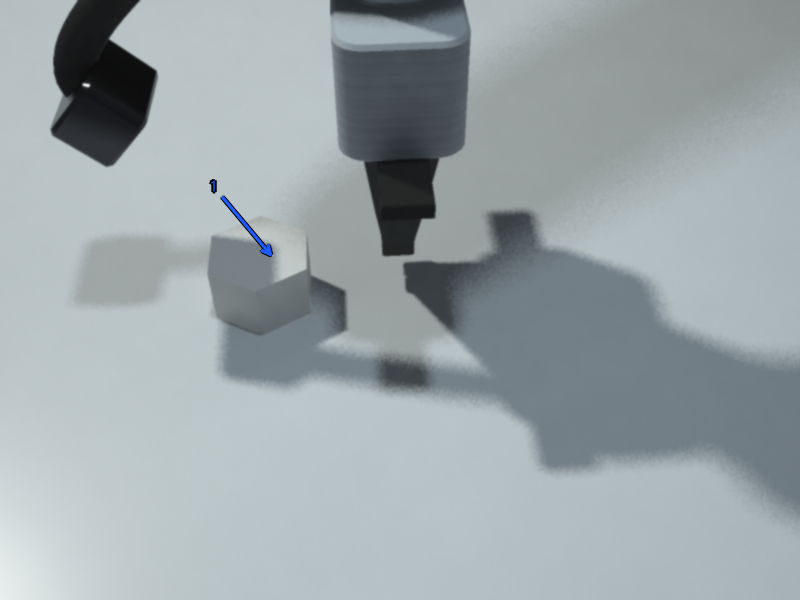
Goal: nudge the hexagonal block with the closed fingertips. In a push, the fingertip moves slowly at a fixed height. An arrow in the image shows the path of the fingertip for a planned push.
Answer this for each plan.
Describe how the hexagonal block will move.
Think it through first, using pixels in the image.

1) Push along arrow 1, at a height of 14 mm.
Center of mass: [261, 274]
Path: [222, 197] to [270, 254]
Looking along the push, its line passes 8 mm left of the center of mass.
Pushing on the left turns it clockwise.
Answer: It slides, and turns clockwise by about 30° (seen from above).
